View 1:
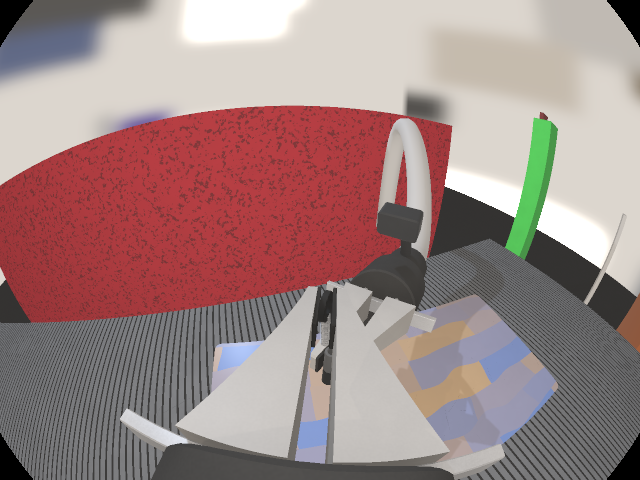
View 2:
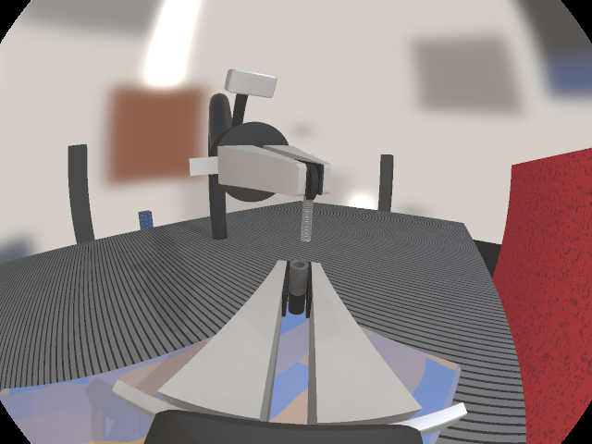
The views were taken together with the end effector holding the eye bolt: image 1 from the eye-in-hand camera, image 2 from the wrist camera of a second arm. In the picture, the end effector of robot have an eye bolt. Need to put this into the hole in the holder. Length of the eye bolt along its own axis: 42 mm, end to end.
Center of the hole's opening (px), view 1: [332, 351]
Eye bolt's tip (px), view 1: [324, 343]
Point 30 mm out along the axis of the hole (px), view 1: [336, 319]
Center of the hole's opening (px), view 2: [299, 263]
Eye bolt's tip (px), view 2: [305, 239]
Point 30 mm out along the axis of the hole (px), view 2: [301, 213]
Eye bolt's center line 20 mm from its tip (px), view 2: [307, 205]
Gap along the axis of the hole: 12.2 mm
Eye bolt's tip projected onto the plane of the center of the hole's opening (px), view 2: [304, 258]
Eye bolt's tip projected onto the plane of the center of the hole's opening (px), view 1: [323, 355]
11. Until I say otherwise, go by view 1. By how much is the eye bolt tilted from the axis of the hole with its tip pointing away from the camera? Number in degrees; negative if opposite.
4
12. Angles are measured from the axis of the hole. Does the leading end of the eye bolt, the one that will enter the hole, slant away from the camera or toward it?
away
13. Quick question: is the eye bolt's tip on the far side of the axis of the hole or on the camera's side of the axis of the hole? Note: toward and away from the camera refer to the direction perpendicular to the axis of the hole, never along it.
Camera's side
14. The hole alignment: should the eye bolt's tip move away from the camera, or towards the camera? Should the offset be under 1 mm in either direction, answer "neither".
Away
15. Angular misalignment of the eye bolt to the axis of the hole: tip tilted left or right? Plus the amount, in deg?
2 deg right
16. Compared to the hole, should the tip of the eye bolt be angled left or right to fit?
Left.
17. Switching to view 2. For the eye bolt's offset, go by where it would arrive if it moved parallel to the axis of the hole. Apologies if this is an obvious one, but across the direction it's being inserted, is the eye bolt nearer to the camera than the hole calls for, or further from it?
further
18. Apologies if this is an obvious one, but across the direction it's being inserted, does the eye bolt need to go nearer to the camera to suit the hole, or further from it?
nearer
